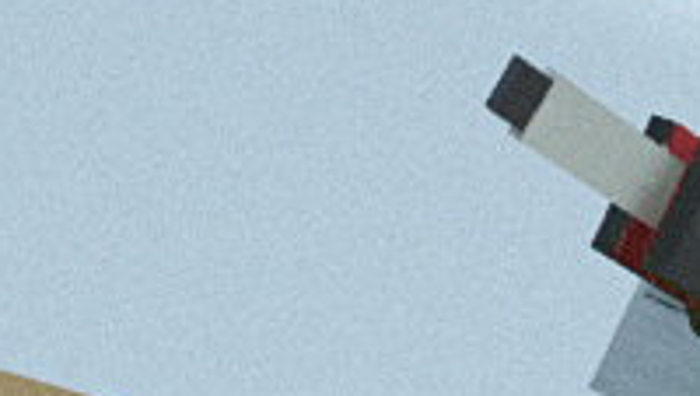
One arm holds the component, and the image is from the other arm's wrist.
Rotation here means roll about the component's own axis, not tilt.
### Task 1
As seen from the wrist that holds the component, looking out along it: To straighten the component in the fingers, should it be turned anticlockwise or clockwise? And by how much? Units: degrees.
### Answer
11° clockwise
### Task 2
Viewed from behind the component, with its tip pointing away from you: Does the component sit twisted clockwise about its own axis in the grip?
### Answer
no
